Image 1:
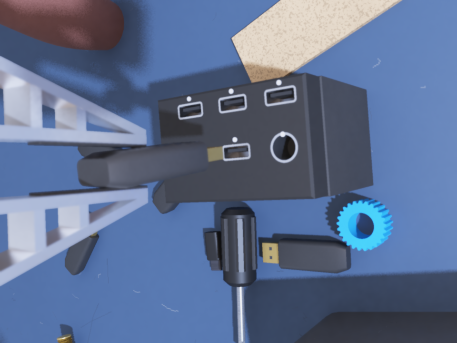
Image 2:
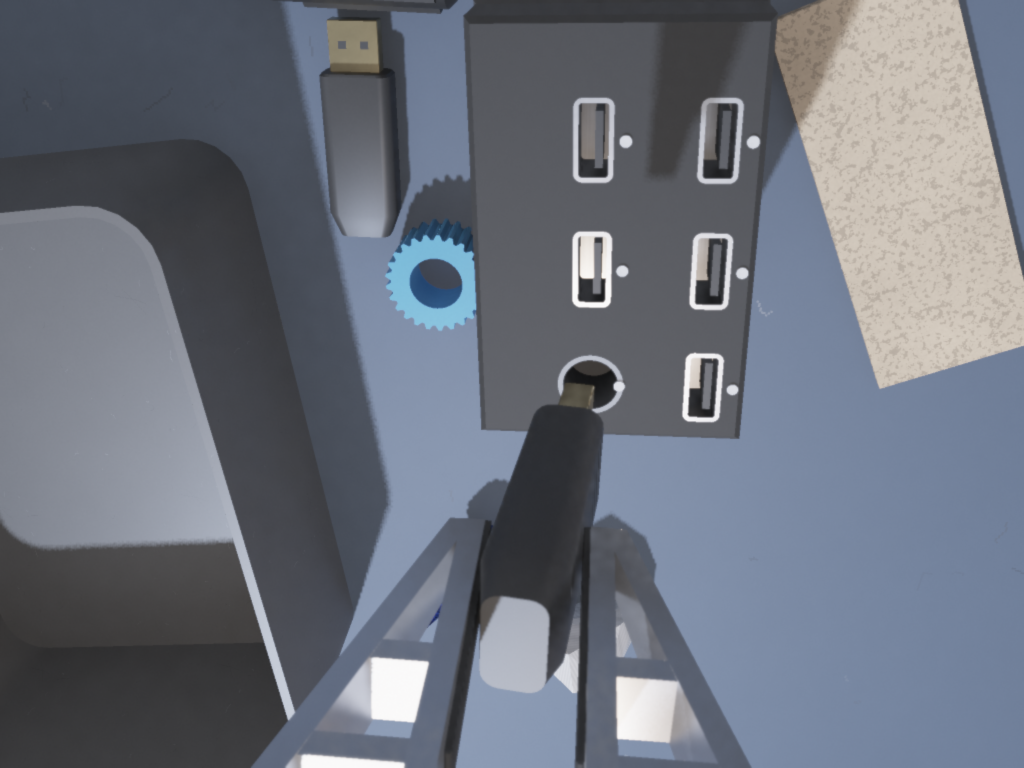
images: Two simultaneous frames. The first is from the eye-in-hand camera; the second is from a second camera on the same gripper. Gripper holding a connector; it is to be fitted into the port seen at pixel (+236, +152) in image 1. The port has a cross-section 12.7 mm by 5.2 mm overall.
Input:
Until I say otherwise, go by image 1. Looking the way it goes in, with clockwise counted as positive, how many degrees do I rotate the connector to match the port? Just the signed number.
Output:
-3

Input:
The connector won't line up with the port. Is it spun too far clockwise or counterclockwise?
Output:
It's spun 3° too far clockwise.

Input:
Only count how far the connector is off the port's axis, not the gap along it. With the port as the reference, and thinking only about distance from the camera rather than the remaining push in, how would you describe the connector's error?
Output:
Closer to the camera than the target

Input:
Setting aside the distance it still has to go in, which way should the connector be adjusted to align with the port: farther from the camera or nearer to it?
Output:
Farther

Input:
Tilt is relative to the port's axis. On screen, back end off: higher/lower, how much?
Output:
Lower, 5°
